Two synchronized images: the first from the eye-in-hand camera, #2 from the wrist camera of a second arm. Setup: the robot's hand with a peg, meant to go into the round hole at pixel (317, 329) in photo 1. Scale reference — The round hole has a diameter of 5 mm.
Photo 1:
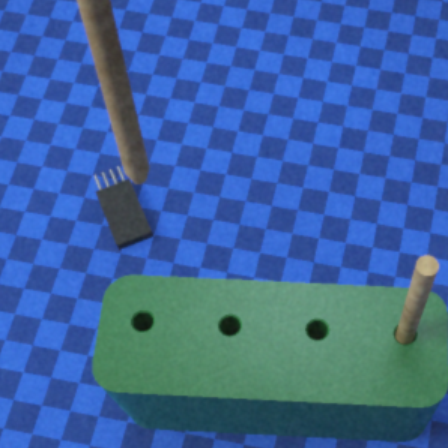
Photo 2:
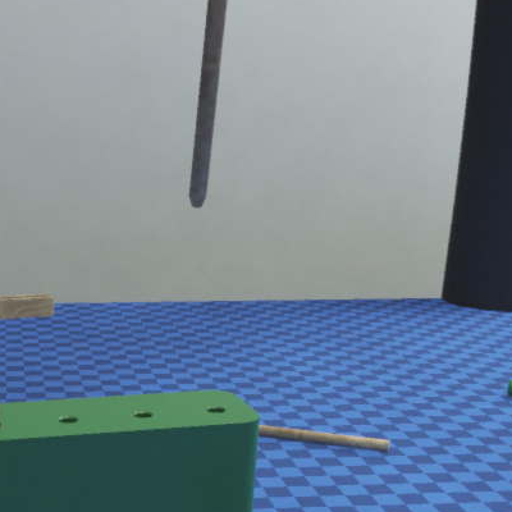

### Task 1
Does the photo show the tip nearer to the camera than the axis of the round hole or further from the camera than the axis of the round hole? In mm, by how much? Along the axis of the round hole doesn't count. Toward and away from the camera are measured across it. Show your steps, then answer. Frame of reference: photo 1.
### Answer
Photo 1: tip at (139,178), round hole at (317,329)
Photo 2: tip at (196,206), round hole at (67,419)
Let g be the gap along the axis, d the offset away from photo 1's camera, and s the offset to the right in photo 1
s ≈ -28.6 mm
In photo 1 it looks 26.1 mm out along the axis: 0.34 g + 0.91 d + 0.22 s = 26.1
In photo 2 it looks 52.7 mm out along the axis: 0.95 g - 0.29 d - 0.15 s = 52.7
Solving: g = 55.5 mm, d = 14.9 mm
So: further, 14.9 mm
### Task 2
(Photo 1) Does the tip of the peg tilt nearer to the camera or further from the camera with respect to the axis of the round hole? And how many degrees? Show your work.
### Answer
If it were straight, the peg would be seen about 34° from end-on
It's seen about 44° from end-on
Its back end leans 44 - 34 = 10° further from the camera, so its tip points nearer to the camera
So: nearer, 10°
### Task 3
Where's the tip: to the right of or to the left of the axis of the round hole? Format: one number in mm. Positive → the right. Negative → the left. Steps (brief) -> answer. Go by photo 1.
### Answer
Tip at (139,178), round hole at (317,329)
Gap along the axis ≈ 55.6 mm
Pushed straight in, it lands at (188,299)
Its miss has a component of 119.9 px to the left
Scale that way ≈ 4.19 px/mm
Offset = 119.9 / 4.19 = 28.6 mm
So: -28.6
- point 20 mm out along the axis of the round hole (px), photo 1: (317,297)
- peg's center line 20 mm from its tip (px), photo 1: (116,89)
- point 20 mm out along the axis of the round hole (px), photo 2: (67,347)
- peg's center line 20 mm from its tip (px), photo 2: (205,122)
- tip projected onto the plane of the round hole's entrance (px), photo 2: (186,419)
